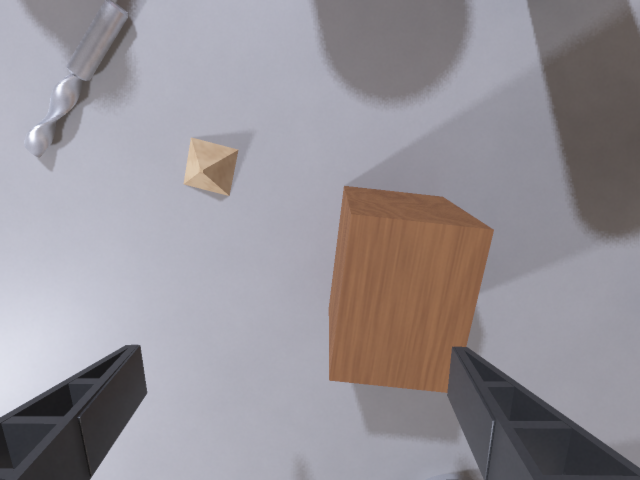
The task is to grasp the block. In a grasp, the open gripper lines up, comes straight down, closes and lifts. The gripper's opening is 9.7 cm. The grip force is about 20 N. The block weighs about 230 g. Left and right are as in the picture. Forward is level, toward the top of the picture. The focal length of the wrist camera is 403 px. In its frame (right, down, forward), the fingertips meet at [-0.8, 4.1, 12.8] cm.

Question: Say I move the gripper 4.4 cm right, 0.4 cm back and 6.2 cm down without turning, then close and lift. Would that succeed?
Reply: Yes
